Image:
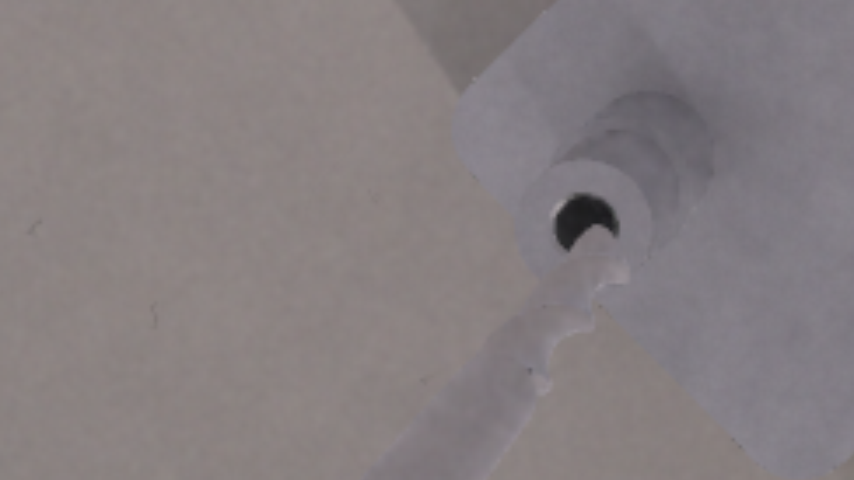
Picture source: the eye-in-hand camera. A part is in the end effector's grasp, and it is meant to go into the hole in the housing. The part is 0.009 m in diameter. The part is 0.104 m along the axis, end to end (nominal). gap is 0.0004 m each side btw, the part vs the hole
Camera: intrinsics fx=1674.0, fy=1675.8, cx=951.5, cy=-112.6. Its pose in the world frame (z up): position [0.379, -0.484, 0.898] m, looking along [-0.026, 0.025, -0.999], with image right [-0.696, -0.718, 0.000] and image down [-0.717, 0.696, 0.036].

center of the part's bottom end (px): (607, 254)
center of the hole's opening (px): (583, 228)
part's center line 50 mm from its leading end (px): (514, 370)
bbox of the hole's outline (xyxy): [553, 198, 613, 258]
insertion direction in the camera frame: [0.00, -0.04, 1.00]
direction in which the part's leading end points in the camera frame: [0.00, -0.04, 1.00]
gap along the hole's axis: 34.2 mm
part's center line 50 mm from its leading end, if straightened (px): (514, 370)
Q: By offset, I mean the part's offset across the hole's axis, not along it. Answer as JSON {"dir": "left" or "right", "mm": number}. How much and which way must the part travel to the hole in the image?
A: {"dir": "left", "mm": 11.0}
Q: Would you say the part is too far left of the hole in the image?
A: No
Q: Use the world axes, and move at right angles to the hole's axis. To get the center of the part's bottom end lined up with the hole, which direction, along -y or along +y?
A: +y
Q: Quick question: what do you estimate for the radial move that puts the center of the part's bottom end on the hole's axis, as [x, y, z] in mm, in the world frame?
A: [4.3, 11.1, 0.0]
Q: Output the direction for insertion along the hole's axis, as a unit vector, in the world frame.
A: [0.00, 0.00, -1.00]
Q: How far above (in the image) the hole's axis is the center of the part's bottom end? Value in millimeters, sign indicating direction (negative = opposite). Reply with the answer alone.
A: 4.6
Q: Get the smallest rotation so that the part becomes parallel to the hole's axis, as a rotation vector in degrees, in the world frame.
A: [0, 0, 0]
